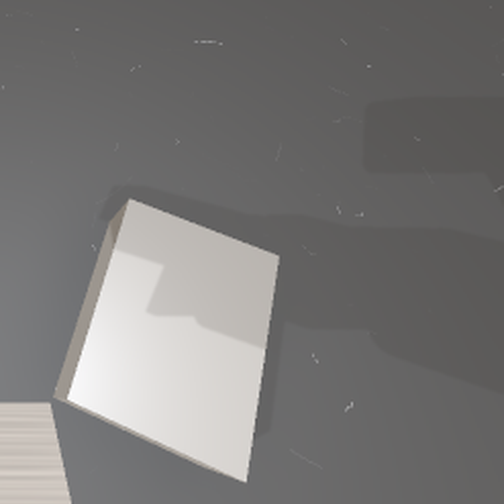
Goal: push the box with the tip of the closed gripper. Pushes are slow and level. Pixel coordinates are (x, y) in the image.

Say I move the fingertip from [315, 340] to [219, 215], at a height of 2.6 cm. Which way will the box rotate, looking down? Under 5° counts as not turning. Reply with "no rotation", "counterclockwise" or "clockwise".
counterclockwise
